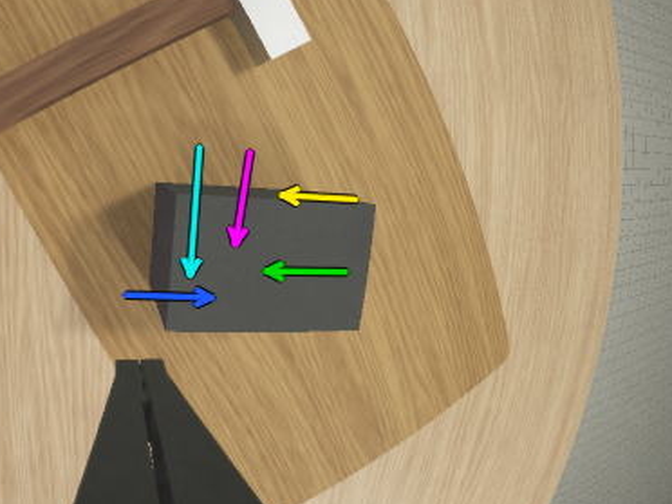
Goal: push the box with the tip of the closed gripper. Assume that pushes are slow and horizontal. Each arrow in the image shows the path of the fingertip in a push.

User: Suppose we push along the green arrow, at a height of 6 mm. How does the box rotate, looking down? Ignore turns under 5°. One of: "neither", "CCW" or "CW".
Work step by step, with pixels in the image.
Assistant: The push goes from [345, 272] to [266, 271].
In the image, it goes mostly left.
The center of mass is at [250, 250]. Projected to the push's height, it's at [233, 238].
The push's line passes below the center of mass.
Pushing left, below the center of mass, turns it clockwise.
Answer: CW
